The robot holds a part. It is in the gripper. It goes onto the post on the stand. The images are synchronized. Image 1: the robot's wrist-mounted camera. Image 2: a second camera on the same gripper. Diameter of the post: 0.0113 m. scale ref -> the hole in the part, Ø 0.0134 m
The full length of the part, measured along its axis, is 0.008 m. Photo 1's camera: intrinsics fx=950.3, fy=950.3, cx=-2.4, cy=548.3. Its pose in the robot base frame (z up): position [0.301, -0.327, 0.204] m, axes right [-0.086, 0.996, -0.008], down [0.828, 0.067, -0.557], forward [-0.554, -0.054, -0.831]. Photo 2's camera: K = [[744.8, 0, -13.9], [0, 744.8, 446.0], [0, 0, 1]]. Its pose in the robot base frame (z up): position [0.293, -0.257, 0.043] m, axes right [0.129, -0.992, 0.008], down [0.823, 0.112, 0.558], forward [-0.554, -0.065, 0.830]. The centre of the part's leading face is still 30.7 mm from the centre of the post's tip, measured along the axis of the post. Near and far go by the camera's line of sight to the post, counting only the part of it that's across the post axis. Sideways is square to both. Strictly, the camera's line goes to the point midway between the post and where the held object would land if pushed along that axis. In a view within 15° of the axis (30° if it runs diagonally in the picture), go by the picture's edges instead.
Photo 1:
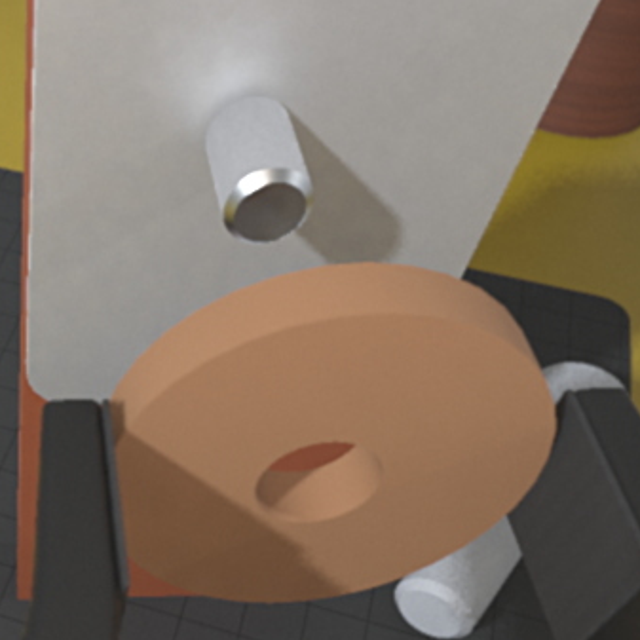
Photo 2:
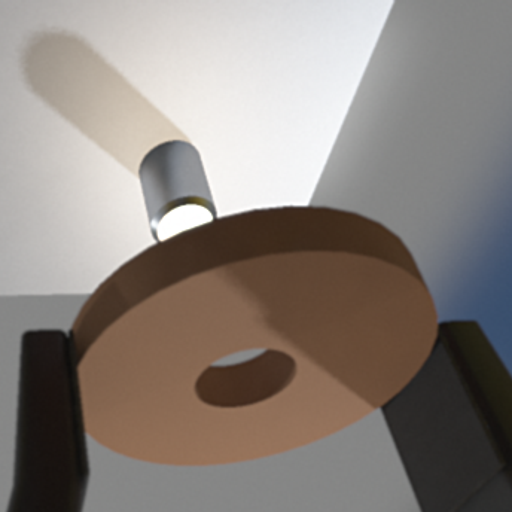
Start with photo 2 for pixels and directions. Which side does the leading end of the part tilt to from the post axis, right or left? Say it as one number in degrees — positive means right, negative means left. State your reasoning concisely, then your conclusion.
Leading end at (232, 336)
10 mm back along its center line: (249, 394)
If it were straight, that would be at (248, 392)
The difference has a component of 0.0 px right
At about 7.98 px/mm, that's 0.0 / 7.98 = 0.0 mm
Its tail end leans asin(0.0 / 10) = 0° that way
=> 0
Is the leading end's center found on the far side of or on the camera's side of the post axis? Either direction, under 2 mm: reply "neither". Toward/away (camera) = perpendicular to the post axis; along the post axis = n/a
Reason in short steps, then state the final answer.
Photo 2: leading end at (232, 336), post at (185, 227)
Photo 1: leading end at (304, 433), post at (269, 213)
Let g be the gap along the axis, d the offset away from photo 2's camera, and s the offset to the right in photo 2
s ≈ 2.7 mm
In photo 2 it looks 16.3 mm out along the axis: 0.67 g + 0.74 d - 0.01 s = 16.3
In photo 1 it looks 24.2 mm out along the axis: 0.64 g - 0.77 d - 0.02 s = 24.2
Solving: g = 30.8 mm, d = -5.9 mm
=> Camera's side
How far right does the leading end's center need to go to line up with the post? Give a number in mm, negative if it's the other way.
-2.7
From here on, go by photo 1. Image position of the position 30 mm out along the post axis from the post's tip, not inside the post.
(319, 388)
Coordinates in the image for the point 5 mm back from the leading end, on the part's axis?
(313, 466)
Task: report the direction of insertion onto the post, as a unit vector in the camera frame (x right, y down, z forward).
[-0.02, -0.83, 0.56]
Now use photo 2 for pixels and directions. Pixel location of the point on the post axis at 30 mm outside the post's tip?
(219, 362)
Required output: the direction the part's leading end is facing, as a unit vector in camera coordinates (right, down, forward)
[-0.04, -0.85, 0.52]
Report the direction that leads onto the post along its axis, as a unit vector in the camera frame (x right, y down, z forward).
[-0.02, -0.83, 0.56]
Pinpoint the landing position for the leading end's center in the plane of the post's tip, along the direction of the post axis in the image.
(194, 195)
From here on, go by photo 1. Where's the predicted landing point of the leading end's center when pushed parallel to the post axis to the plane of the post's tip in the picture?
(257, 255)
